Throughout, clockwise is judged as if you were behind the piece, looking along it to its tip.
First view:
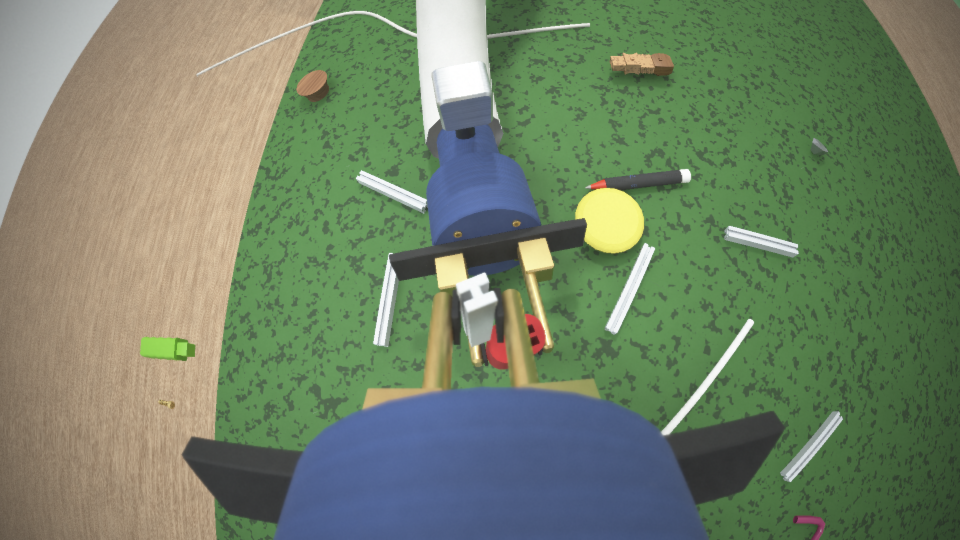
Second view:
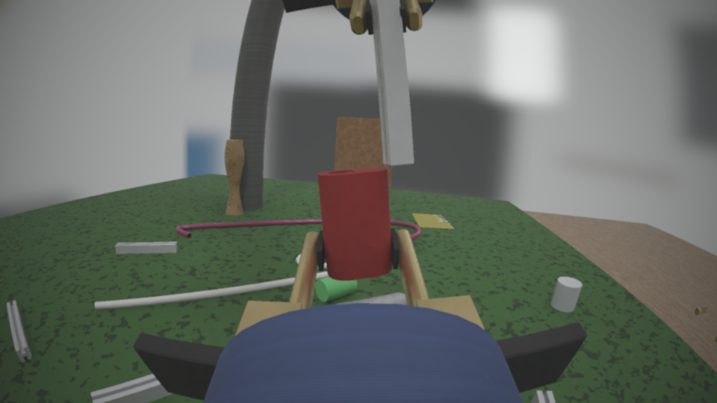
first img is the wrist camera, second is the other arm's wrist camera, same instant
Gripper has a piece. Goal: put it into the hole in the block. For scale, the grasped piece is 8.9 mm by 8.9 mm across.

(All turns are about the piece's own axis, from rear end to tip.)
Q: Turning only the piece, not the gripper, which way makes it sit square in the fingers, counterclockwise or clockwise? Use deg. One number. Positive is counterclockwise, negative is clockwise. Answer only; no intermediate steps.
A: -20
